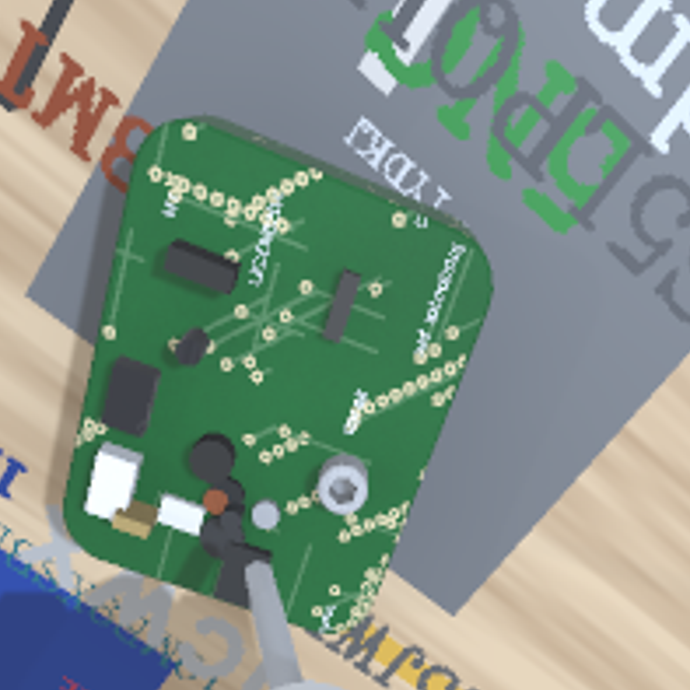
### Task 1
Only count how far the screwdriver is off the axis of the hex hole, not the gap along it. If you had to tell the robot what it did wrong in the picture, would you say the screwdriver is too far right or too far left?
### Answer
I'd say it's too far left.
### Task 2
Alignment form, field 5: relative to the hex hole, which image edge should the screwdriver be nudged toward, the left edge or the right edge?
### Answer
Right edge
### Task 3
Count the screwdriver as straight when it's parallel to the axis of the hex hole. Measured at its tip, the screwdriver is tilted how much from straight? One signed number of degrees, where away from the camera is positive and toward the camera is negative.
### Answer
-3°
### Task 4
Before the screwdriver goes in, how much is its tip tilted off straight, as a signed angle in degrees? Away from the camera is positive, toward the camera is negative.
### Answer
-3°
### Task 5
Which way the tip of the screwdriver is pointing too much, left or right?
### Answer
It points too much to the left.
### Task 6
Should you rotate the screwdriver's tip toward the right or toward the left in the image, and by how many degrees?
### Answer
Toward the right, 13°
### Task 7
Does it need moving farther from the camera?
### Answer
No.
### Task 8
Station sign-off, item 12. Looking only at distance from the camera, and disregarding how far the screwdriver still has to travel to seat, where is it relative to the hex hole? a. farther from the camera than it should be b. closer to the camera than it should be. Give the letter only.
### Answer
a
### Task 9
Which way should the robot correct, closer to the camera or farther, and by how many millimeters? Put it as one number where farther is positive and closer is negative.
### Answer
-7.9 mm
